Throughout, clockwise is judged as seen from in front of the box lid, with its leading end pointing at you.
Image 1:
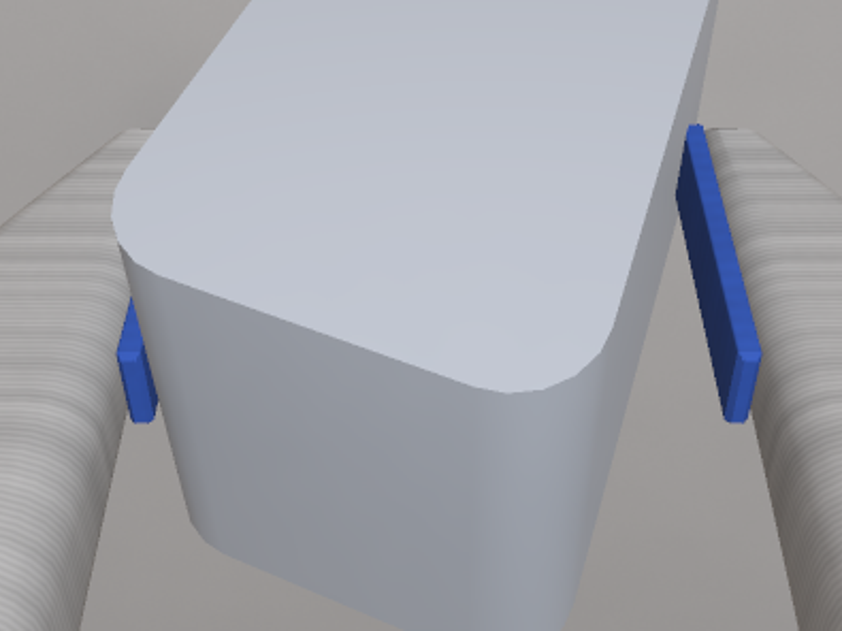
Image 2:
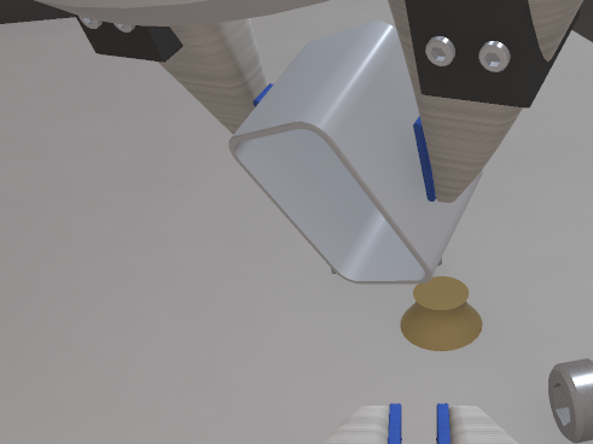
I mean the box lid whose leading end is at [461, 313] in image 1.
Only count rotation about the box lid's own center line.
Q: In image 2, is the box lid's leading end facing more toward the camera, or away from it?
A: Toward

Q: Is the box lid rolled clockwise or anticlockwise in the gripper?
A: Anticlockwise
